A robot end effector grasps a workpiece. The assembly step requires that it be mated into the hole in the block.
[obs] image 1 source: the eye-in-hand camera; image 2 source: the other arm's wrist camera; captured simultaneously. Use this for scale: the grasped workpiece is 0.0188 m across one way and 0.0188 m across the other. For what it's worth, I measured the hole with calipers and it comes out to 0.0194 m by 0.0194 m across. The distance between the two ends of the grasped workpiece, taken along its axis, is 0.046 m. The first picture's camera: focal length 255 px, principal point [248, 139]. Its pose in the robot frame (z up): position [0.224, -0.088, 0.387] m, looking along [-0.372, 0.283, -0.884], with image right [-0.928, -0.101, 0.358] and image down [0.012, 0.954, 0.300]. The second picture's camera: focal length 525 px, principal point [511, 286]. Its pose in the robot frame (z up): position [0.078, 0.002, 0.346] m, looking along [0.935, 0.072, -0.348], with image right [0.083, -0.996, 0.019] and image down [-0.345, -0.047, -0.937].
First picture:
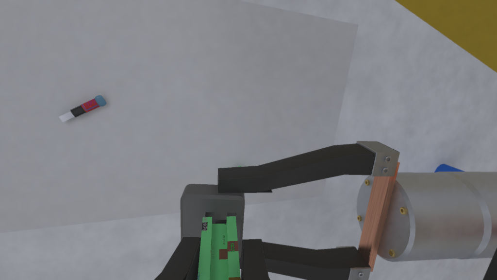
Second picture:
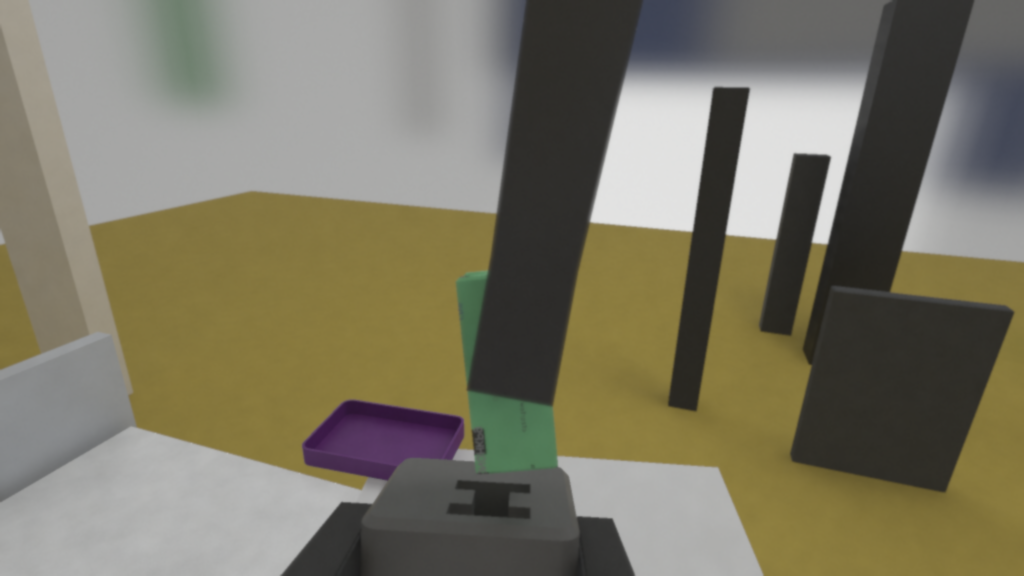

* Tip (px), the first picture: [219, 228]
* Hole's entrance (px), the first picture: [220, 225]
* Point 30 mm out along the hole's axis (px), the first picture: [217, 260]
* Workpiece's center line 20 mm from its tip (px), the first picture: [219, 256]
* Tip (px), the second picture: [517, 455]
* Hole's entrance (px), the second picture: [491, 498]
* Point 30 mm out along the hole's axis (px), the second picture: [496, 377]
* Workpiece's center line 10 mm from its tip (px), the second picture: [513, 416]
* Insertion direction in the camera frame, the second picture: [-0.04, 1.00, 0.03]
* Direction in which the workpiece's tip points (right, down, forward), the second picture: [0.10, 0.99, 0.09]
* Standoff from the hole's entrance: 10.8 mm
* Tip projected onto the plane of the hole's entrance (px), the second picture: [515, 499]
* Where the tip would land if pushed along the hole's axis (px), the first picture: [220, 217]
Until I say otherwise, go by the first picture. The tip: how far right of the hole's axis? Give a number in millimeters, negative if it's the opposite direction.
-0.6
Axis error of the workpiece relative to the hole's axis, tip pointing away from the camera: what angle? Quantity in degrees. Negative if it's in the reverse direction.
-8
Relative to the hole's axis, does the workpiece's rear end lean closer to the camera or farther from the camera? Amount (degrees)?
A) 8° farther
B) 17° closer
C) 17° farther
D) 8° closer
A
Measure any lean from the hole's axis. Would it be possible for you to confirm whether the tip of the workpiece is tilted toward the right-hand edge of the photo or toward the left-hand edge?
It is tilted toward the left-hand edge.
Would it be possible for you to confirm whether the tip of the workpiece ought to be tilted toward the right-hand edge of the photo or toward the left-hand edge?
It ought to be tilted toward the right-hand edge.
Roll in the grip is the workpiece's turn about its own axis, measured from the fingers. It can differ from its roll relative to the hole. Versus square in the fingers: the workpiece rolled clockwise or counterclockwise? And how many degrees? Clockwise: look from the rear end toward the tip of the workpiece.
1° clockwise
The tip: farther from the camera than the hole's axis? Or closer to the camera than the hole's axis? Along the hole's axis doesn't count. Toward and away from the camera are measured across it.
Closer
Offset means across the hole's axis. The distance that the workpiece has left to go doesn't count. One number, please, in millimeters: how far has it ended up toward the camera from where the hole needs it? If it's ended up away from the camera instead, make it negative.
+6.0 mm
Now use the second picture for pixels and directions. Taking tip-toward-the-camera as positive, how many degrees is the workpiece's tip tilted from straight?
-3 degrees
